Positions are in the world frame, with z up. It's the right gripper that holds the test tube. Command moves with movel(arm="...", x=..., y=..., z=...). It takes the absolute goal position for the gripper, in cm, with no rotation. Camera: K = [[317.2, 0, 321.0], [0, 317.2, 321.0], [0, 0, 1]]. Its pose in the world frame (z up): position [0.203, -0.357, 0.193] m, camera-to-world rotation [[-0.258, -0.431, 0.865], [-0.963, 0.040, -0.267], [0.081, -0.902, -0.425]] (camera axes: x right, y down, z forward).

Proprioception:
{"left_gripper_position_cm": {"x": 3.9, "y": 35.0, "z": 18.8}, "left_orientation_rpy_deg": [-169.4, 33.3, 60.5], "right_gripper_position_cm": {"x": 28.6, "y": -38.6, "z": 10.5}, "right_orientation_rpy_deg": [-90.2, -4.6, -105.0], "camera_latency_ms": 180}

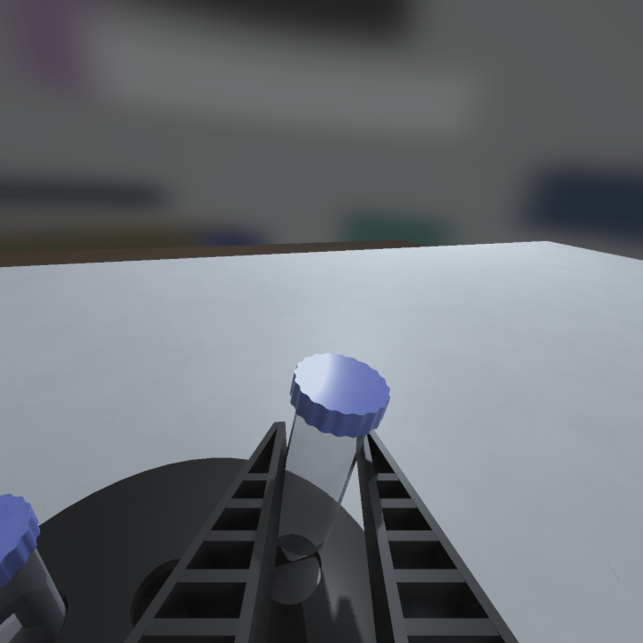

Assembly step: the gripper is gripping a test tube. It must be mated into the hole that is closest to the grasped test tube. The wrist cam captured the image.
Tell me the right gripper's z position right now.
10.5
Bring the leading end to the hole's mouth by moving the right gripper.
movel(arm="right", x=28.3, y=-38.5, z=10.2)
